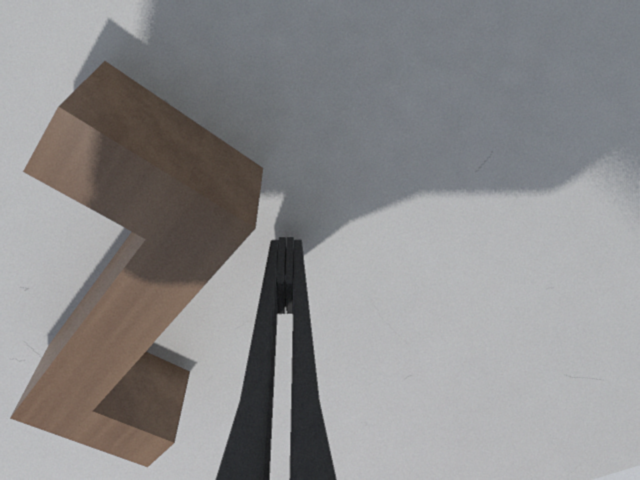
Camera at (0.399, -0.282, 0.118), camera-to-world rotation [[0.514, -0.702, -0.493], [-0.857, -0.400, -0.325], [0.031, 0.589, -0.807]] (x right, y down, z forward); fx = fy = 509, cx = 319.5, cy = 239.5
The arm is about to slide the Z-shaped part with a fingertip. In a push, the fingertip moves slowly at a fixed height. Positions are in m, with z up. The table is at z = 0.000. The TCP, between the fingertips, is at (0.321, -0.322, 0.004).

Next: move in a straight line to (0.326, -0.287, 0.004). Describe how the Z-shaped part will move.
It slides, and turns counterclockwise by about 20° (seen from above).

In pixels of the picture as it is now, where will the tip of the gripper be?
(175, 185)

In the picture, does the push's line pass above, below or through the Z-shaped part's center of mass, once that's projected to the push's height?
Above it

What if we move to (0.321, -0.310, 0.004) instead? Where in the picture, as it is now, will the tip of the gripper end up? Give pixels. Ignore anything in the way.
(248, 235)

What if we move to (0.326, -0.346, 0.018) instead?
(374, 306)
